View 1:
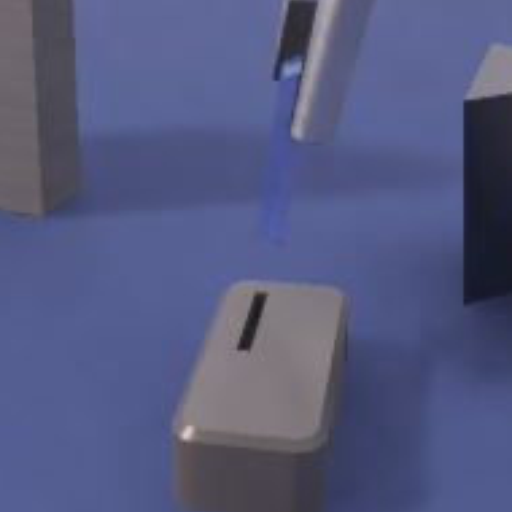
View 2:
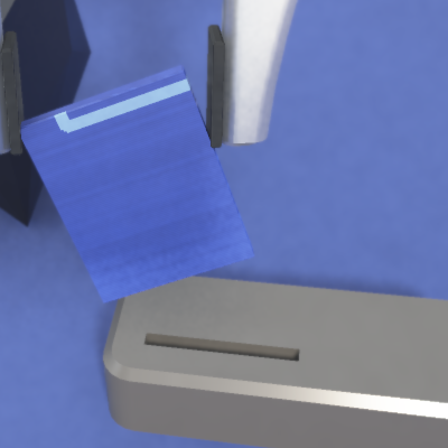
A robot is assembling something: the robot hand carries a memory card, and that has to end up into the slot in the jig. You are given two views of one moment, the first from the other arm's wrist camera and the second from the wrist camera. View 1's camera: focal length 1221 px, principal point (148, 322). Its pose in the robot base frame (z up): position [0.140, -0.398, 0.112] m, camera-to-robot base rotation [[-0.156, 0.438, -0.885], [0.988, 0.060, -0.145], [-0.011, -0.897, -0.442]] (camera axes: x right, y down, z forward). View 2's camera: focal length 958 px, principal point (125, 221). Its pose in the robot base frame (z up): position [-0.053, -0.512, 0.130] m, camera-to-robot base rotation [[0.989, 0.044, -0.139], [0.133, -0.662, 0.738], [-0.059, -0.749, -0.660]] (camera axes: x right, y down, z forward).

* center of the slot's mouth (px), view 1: (253, 319)
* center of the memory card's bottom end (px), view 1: (268, 238)
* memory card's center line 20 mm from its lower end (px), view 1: (286, 127)
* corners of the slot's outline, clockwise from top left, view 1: (255, 291), (268, 292), (250, 351), (235, 349)
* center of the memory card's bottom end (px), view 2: (178, 276)
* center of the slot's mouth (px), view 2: (221, 346)
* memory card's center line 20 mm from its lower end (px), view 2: (130, 169)
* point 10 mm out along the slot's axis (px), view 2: (221, 303)
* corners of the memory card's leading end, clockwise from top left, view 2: (104, 295), (253, 249), (254, 257), (104, 303)
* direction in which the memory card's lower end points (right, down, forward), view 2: [0.36, 0.79, 0.50]
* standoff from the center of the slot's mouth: 0.0132 m
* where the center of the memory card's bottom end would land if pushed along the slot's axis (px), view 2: (179, 335)
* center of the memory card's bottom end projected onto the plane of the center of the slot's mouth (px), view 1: (266, 304)

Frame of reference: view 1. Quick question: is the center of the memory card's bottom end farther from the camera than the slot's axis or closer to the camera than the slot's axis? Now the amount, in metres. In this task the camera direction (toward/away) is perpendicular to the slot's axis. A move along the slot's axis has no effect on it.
0.0066 m farther

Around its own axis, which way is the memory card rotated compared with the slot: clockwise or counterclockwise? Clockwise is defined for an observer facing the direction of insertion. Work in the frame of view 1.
counterclockwise

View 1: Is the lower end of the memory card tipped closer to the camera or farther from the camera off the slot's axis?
closer

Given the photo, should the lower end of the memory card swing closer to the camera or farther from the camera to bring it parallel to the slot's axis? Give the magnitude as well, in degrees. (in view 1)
19° farther

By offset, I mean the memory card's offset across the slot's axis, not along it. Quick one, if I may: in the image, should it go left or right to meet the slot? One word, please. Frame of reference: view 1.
left

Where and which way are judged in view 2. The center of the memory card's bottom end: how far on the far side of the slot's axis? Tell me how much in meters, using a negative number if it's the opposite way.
0.0025

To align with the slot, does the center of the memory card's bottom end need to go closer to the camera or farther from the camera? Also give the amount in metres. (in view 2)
0.0025 m closer

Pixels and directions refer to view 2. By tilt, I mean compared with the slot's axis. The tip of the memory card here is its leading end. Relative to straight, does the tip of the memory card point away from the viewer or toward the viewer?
toward

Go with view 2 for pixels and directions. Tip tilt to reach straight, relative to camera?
8° away from the camera.

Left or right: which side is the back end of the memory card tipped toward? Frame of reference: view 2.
Left

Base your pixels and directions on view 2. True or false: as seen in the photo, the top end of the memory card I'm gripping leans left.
True
